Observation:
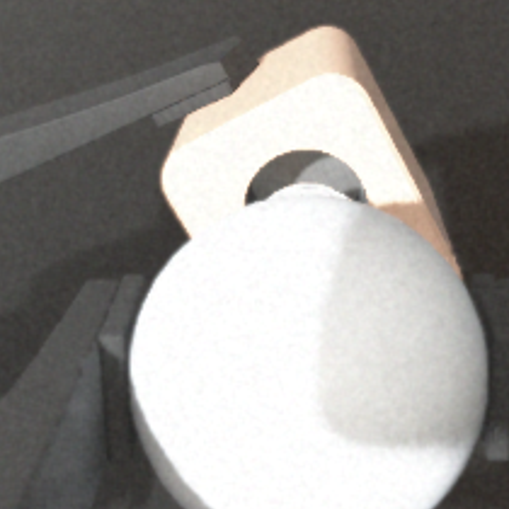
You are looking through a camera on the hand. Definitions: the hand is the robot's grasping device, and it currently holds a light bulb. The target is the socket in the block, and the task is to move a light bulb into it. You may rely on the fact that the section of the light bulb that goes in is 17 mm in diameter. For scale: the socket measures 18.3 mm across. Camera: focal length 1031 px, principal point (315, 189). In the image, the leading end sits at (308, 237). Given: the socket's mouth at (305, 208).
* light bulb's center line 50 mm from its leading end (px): (309, 431)
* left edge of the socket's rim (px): (243, 208)
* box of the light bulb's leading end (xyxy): [253, 185, 363, 287]
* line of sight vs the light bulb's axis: 21 deg
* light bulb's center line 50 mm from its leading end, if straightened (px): (309, 431)
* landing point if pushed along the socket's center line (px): (308, 219)
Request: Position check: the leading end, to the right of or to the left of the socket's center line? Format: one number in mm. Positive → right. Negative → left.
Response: +0.4
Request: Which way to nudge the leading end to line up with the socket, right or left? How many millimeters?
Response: left, 0.4 mm
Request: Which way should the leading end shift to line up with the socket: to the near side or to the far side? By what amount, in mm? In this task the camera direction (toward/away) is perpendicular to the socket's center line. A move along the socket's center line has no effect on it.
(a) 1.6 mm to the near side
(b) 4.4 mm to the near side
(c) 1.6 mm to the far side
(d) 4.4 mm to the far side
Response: a
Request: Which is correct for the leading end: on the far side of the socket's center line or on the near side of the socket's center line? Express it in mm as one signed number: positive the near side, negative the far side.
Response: -1.6
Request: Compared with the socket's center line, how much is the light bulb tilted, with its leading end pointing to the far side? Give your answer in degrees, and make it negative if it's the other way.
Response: 0
